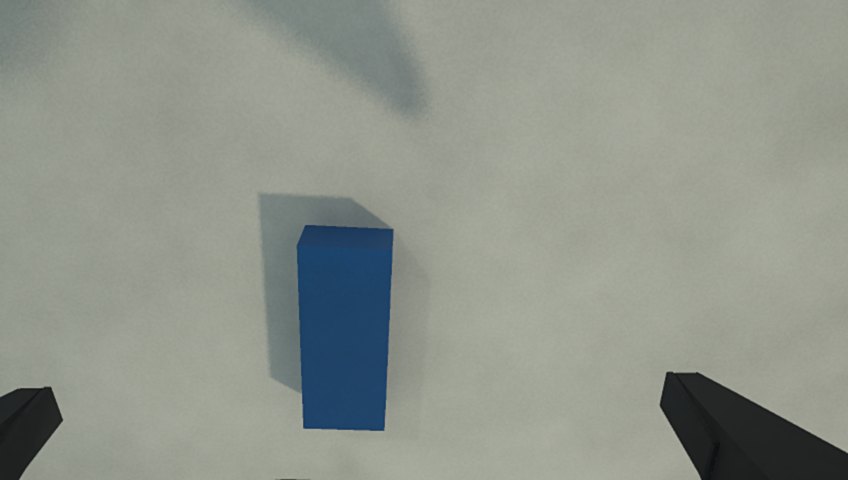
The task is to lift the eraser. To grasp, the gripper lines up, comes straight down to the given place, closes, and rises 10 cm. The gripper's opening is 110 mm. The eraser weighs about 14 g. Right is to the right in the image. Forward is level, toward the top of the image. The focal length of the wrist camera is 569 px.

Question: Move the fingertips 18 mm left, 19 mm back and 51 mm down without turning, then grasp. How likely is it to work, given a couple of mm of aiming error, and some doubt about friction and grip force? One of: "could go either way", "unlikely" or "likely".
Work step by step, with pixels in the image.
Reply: Open fingertips: (111, 332) and (510, 323)
Their height above the table: 5 mm
Way in: clear.
The fingers overlap it by 8 mm from their tips.
Width at the pads: 22 mm
Once gripped, the pads press on it head-on.
Weight: about 14 g
Center of mass: (346, 332), 1 mm horizontally from the middle of where it's gripped
The pads can hold that.
Answer: likely

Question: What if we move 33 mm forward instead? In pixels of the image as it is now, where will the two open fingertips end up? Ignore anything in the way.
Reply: (1, 238) and (698, 224)

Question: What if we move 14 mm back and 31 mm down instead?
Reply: (146, 362) and (600, 351)

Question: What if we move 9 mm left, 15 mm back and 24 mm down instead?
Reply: (92, 385) and (569, 374)

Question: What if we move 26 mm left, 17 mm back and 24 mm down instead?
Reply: (22, 392) and (497, 381)

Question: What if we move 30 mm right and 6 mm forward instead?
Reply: (220, 371) and (833, 357)
